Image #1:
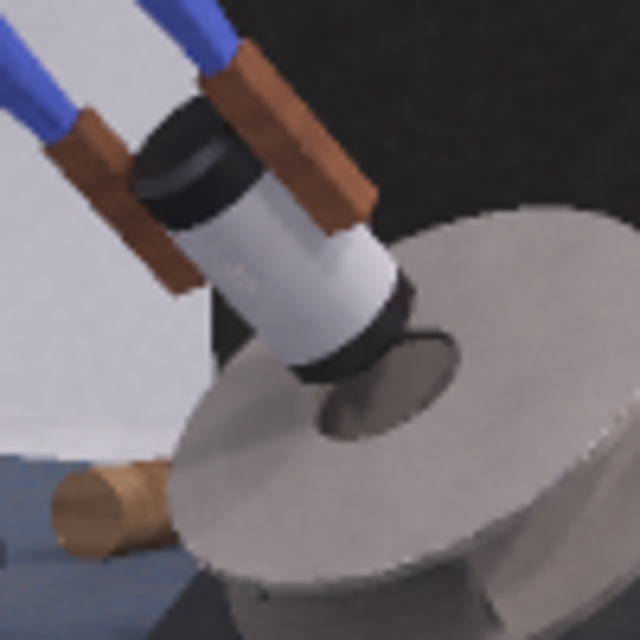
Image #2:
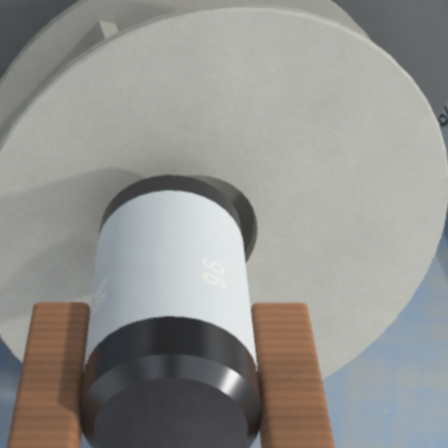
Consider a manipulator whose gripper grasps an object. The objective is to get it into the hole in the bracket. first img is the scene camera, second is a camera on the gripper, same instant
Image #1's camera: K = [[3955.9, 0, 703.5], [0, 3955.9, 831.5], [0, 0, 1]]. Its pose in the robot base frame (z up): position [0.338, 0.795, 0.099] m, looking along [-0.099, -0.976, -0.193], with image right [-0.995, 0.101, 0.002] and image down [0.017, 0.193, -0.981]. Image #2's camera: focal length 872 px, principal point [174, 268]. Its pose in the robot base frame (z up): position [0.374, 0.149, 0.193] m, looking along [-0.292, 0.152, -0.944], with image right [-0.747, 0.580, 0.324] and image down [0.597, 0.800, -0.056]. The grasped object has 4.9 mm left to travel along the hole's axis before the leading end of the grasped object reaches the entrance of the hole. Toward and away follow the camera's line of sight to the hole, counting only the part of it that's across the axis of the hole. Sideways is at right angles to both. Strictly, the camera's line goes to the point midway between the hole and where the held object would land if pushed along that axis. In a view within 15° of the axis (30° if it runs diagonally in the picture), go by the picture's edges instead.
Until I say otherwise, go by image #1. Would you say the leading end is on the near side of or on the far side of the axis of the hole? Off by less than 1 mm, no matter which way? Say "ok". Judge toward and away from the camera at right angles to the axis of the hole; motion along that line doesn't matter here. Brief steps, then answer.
Image #1: leading end at [361, 338], hole at [384, 383]
Image #2: leading end at [170, 228], hole at [186, 239]
Let g be the gap along the axis, d the offset away from image #1's camera, and s the offset to the right in image #1
s ≈ 0.5 mm
In image #1 it looks 7.9 mm out along the axis: 0.86 g + 0.52 d = 7.9
In image #2 it looks -2.7 mm out along the axis: 0.58 g - 0.77 d - 0.26 s = -2.7
Solving: g = 4.9 mm, d = 7.0 mm
So: Far side

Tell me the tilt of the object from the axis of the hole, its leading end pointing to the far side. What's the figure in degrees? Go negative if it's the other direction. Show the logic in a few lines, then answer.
If it were straight, the object would be seen about 60° from end-on
It's seen about 64° from end-on
Its back end leans 64 - 60 = 4° to the far side, so its leading end points to the near side
So: -4

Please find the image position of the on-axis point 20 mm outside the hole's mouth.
[328, 286]

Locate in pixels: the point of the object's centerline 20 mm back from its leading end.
[284, 249]

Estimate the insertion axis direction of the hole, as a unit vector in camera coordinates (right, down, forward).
[0.38, 0.68, 0.63]

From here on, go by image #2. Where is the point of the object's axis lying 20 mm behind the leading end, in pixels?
[170, 305]

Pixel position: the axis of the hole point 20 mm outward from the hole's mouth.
[211, 308]

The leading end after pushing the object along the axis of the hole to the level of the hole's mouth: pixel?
[165, 213]

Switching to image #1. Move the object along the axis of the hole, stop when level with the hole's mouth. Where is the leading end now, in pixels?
[375, 362]
